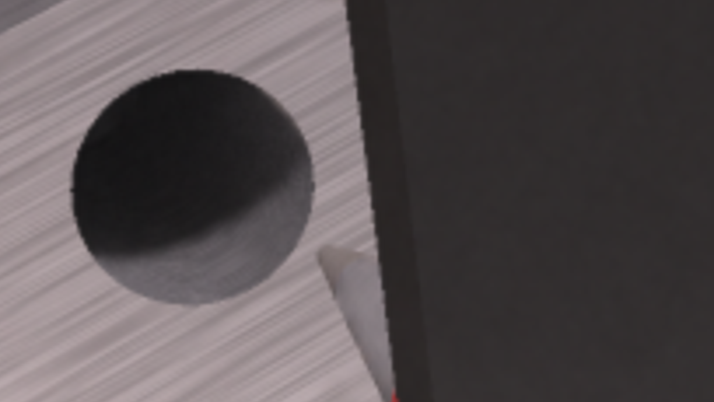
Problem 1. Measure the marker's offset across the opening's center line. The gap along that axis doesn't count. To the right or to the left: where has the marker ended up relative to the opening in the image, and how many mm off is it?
To the right, 5.5 mm

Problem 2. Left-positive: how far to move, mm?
5.5 mm

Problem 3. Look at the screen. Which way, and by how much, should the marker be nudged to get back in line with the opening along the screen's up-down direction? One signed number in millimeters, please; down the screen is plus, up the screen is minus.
-2.7 mm
